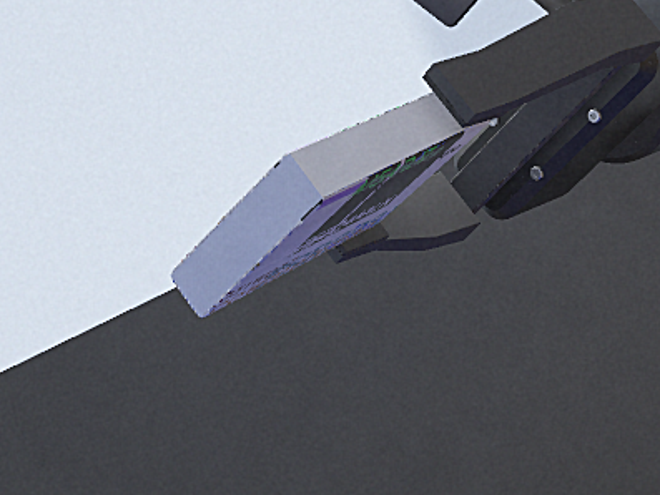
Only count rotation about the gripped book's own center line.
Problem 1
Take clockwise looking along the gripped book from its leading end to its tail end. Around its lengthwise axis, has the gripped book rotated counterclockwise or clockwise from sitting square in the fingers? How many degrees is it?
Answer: 4.0° clockwise
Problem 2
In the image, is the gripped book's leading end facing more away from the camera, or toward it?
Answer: Toward
